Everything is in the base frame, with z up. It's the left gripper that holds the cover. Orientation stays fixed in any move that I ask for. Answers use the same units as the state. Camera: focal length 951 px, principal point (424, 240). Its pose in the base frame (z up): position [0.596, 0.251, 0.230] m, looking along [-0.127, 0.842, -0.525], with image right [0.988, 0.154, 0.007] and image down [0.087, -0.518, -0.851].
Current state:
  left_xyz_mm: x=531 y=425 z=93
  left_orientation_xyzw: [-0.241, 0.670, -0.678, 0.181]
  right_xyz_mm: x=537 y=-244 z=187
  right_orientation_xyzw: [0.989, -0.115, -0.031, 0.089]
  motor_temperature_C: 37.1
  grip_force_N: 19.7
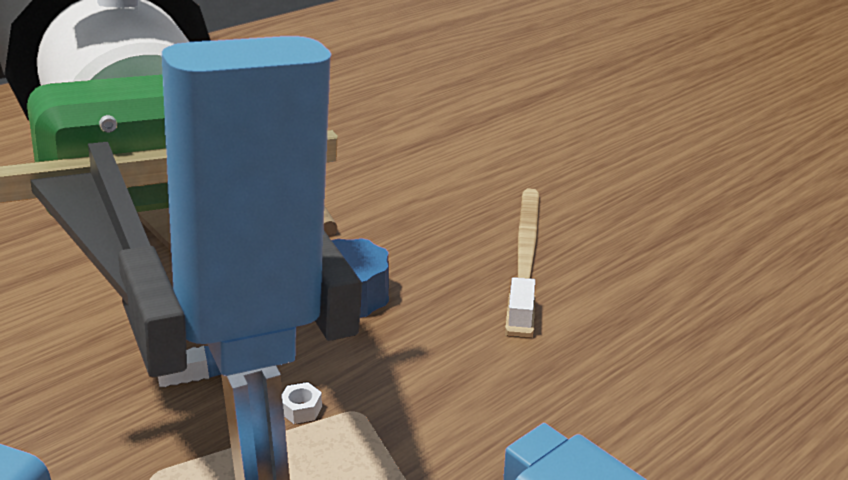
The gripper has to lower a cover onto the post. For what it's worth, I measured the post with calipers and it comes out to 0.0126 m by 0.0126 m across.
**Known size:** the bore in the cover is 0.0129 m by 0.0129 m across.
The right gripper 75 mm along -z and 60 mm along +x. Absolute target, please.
x=597 y=-244 z=112

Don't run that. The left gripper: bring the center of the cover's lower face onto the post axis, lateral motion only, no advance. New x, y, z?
x=529 y=429 z=93
